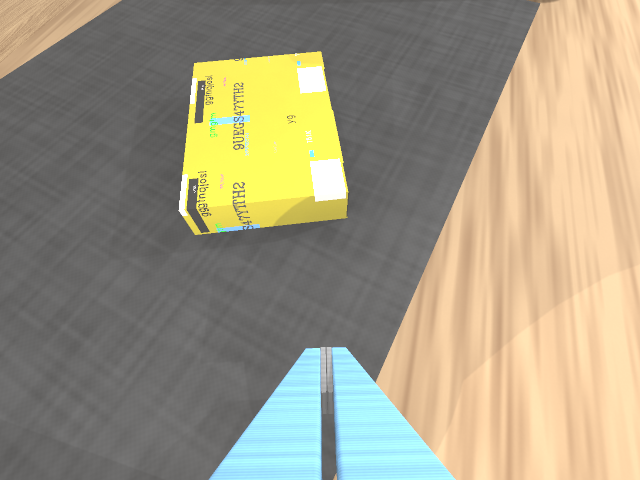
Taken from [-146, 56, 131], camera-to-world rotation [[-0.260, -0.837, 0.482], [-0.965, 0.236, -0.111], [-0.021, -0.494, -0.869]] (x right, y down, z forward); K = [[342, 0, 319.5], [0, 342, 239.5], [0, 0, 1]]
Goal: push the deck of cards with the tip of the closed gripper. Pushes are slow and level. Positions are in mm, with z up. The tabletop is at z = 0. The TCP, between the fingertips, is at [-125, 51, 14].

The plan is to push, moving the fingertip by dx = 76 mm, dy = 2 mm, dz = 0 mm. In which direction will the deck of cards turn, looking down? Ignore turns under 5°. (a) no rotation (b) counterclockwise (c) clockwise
a
